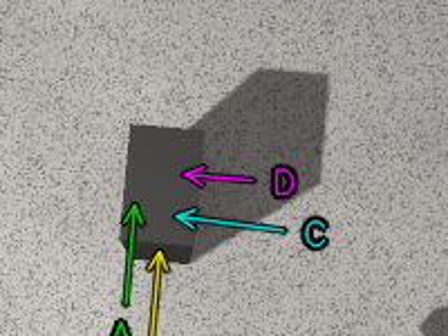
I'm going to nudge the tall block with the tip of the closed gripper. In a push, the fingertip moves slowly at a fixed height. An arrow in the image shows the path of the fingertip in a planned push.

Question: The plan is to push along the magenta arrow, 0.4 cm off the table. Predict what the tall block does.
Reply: It slides, and turns counterclockwise by about 20° (seen from above).
